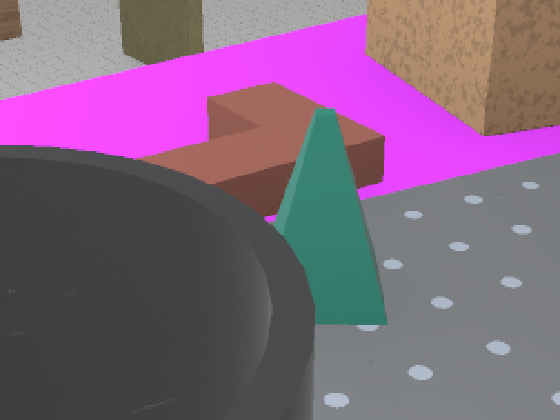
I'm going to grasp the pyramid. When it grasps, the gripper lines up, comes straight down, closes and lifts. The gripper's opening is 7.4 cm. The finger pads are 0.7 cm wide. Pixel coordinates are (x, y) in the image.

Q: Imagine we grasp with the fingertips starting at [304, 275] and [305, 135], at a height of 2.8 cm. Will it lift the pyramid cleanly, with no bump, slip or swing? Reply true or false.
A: true
